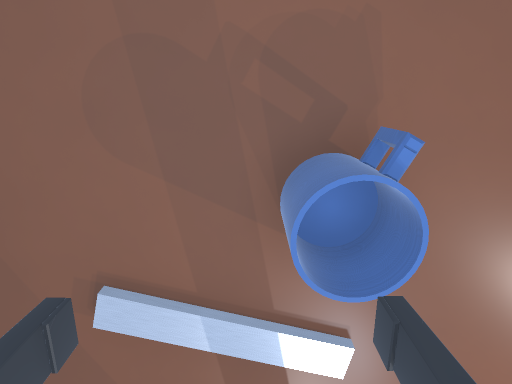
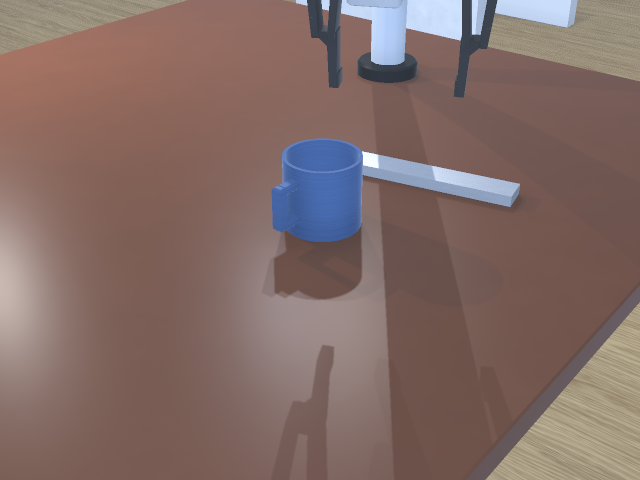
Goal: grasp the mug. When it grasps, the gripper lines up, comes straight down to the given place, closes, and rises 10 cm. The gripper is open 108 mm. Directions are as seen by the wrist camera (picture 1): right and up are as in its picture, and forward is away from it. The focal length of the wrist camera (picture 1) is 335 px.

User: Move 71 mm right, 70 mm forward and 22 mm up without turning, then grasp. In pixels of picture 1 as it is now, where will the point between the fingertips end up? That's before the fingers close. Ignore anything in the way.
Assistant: (361, 233)

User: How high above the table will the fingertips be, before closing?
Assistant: 82 mm

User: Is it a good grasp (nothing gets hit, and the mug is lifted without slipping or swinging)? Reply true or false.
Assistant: false

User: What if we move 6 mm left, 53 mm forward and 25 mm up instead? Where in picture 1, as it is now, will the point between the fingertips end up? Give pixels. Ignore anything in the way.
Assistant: (222, 233)

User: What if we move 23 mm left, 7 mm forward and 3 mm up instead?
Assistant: (167, 306)

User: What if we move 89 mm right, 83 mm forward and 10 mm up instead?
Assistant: (384, 251)

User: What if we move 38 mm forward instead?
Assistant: (233, 289)

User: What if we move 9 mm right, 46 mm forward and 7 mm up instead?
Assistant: (252, 270)

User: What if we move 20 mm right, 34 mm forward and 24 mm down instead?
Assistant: (274, 342)
